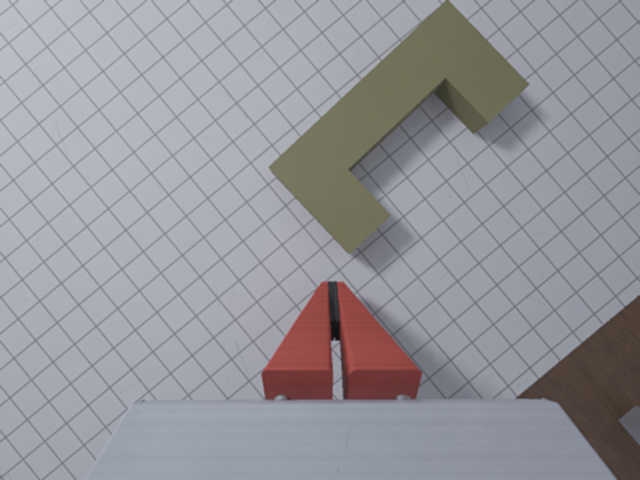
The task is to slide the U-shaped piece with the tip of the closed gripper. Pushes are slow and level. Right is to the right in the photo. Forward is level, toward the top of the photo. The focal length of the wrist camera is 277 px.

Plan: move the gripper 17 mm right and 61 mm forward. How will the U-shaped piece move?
It slides along with almost no turn.
